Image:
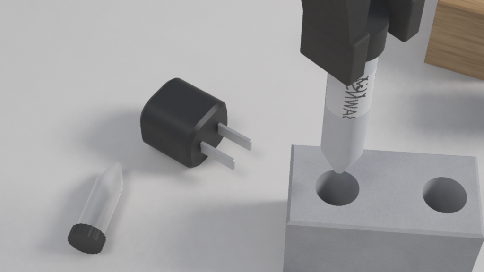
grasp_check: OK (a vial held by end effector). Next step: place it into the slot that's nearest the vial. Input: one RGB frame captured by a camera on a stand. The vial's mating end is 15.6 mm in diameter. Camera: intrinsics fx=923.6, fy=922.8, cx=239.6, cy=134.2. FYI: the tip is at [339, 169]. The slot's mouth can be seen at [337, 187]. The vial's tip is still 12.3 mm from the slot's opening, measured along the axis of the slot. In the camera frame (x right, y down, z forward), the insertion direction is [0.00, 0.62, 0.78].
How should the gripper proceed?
It's lined up and straight, so guide it straight in.
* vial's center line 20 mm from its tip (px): [343, 136]
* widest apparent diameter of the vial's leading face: 10 px
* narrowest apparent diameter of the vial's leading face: 8 px
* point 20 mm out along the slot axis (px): [341, 156]
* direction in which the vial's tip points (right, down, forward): [0.01, 0.62, 0.78]
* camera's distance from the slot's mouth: 35.8 cm
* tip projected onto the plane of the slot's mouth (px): [336, 188]
